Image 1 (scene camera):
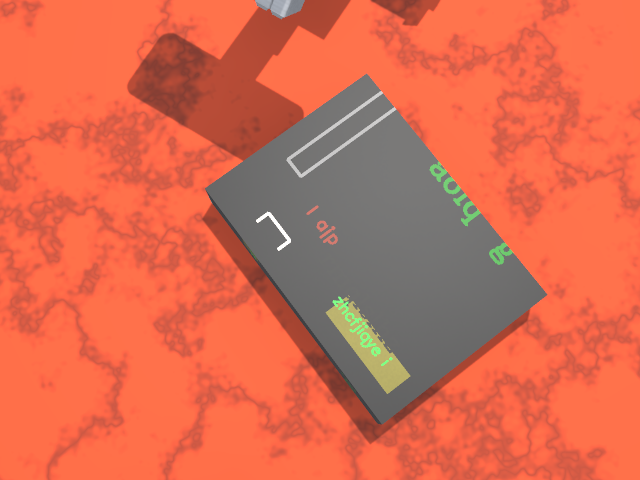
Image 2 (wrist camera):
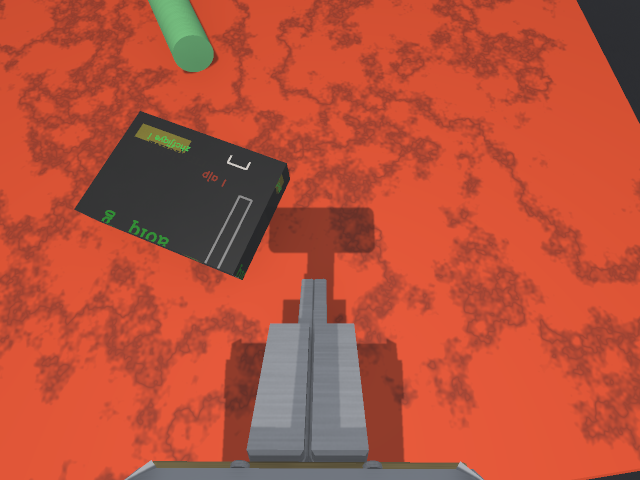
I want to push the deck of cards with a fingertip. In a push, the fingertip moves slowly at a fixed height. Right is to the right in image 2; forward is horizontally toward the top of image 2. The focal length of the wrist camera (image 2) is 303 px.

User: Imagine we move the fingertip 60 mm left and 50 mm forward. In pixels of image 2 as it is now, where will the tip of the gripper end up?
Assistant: [211, 202]

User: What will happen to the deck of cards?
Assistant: It slides along with almost no turn.
